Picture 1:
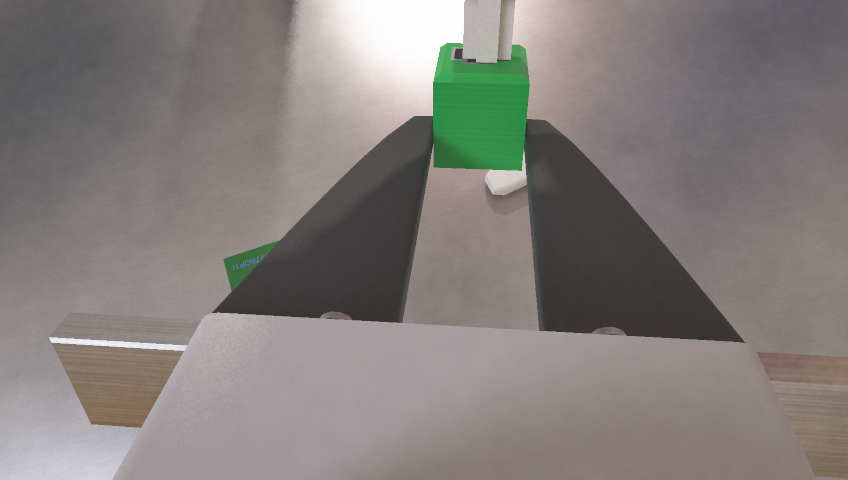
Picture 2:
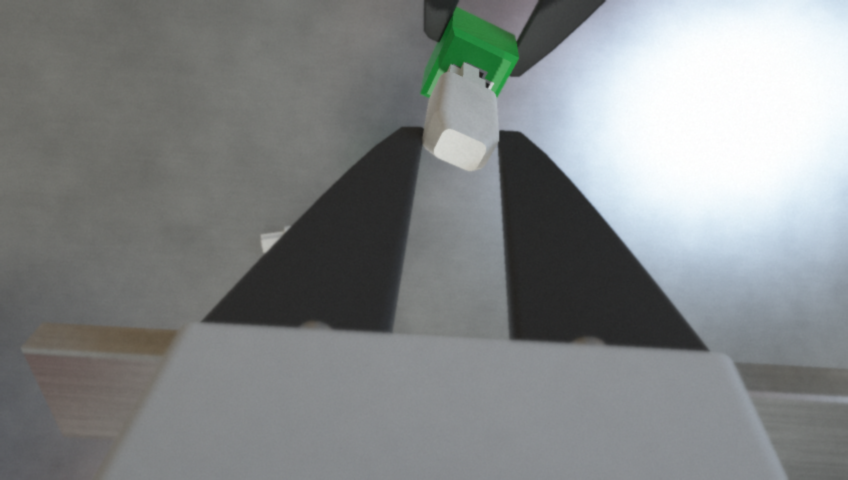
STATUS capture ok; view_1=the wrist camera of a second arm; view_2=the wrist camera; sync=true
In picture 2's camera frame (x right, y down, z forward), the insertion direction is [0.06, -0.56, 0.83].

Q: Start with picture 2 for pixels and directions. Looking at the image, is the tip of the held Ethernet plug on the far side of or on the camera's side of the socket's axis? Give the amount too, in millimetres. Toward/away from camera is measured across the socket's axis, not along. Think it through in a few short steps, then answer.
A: Picture 2: leading end at (463, 81), socket at (467, 86)
Picture 1: leading end at (486, 54), socket at (479, 54)
Let g be the gap along the axis, d the offset away from picture 2's camera, and s the offset to the right in picture 2
s ≈ -1.3 mm
In picture 2 it looks -1.4 mm out along the axis: 0.36 g + 0.93 d + 0.01 s = -1.4
In picture 1 it looks -0.1 mm out along the axis: 0.94 g + 0.32 d - 0.14 s = -0.1
Solving: g = 0.2 mm, d = -1.6 mm
Answer: 1.6 mm to the camera's side
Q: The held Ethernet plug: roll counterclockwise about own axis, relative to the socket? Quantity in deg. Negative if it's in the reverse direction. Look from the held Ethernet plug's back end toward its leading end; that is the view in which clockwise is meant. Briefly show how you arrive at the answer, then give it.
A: Across its leading end, its midline runs from (446, 73) to (480, 89)
Matched to the socket, that would run from (446, 73) to (480, 89)
So it's rolled about 0°
Answer: 0
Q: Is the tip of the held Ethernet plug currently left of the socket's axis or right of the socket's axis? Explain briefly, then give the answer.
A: Leading end at (463, 81), socket at (467, 86)
Gap along the axis ≈ 0.2 mm
Pushed straight in, it lands at (463, 81)
Its miss has a component of 4.1 px left
Scale that way ≈ 3.28 px/mm
Offset = 4.1 / 3.28 = 1.2 mm
Answer: Left
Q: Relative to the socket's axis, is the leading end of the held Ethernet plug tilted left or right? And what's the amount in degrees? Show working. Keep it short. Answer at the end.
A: Leading end at (463, 81)
30 mm back along its center line: (461, 121)
If it were straight, that would be at (461, 122)
The difference has a component of 0.3 px left
At about 3.78 px/mm, that's 0.3 / 3.78 = 0.1 mm
Its back end leans asin(0.1 / 30) = 0° that way
Answer: 0°
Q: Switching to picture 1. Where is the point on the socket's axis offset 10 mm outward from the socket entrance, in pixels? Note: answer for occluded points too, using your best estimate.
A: (481, 13)
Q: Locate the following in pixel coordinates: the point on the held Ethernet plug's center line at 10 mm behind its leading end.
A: (488, 13)
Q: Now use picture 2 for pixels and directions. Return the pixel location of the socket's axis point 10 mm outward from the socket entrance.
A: (466, 98)
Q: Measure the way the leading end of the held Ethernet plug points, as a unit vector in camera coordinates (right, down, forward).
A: [0.07, -0.55, 0.83]
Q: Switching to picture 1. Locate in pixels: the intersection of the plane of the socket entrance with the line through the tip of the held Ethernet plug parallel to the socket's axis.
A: (486, 55)
